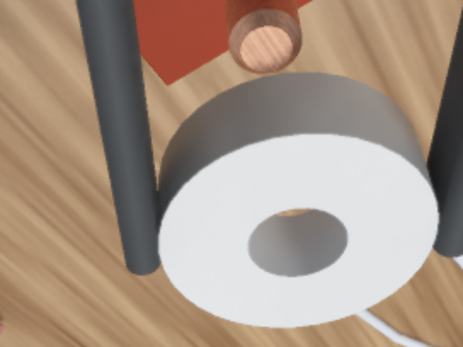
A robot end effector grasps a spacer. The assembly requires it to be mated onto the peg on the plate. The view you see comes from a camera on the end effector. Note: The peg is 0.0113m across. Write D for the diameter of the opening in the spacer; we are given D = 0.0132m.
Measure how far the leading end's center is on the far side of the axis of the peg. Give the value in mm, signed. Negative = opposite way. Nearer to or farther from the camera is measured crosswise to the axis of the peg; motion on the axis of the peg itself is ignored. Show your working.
Leading end at [289, 182], peg at [266, 49]
Gap along the axis ≈ 24.7 mm
Pushed straight on, it lands at [274, 71]
Its miss has a component of 23.2 px farther from the camera
Scale that way ≈ 5.57 px/mm
Offset = 23.2 / 5.57 = 4.2 mm
Answer: 4.2
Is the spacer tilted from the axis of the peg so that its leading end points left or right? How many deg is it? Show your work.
Leading end at [289, 182]
10 mm back along its center line: [296, 235]
If it were straight, that would be at [296, 235]
The difference has a component of 0.0 px right
At about 7.62 px/mm, that's 0.0 / 7.62 = 0.0 mm
Its back end leans asin(0.0 / 10) = 0° that way
Answer: 0°
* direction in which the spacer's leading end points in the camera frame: [-0.05, -0.82, 0.57]
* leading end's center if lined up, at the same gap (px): [281, 160]
